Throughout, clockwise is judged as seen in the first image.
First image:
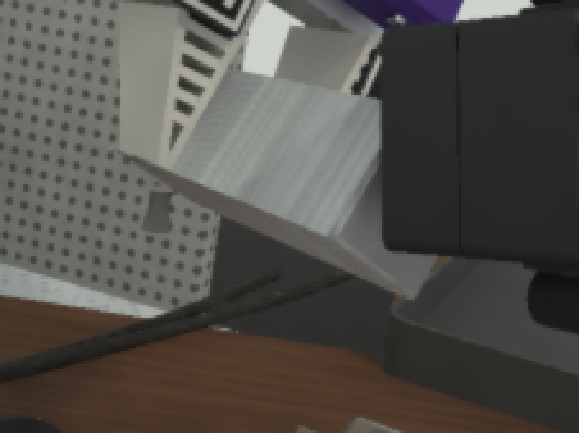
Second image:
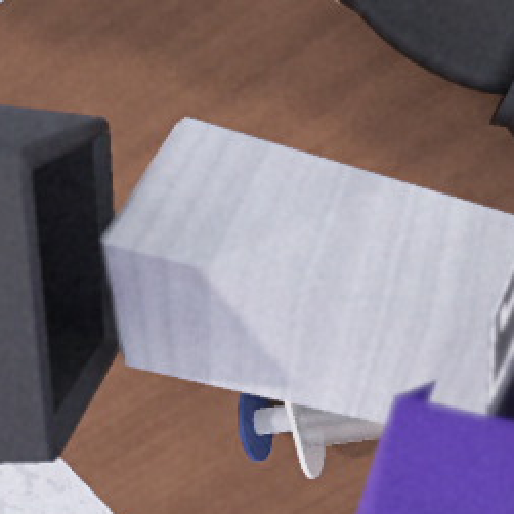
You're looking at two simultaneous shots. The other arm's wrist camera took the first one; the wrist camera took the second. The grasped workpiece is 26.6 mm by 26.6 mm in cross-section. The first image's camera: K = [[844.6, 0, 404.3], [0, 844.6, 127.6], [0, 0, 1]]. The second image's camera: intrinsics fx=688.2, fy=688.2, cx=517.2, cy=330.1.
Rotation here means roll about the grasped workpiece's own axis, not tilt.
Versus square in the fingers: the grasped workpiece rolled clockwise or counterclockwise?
clockwise
